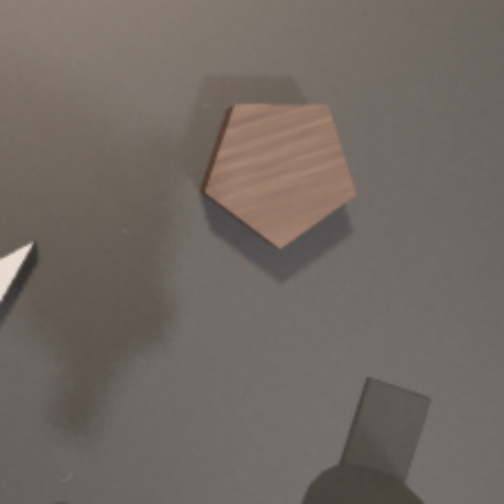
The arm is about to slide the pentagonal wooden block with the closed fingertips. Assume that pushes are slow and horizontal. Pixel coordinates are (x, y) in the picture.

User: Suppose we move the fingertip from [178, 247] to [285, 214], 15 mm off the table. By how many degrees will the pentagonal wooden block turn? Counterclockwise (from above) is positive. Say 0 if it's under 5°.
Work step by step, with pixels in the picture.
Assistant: In the picture, it goes mostly right.
The center of mass is at [274, 169].
The push's line passes below the center of mass.
Pushing right, below the center of mass, turns it counterclockwise.
Answer: 18
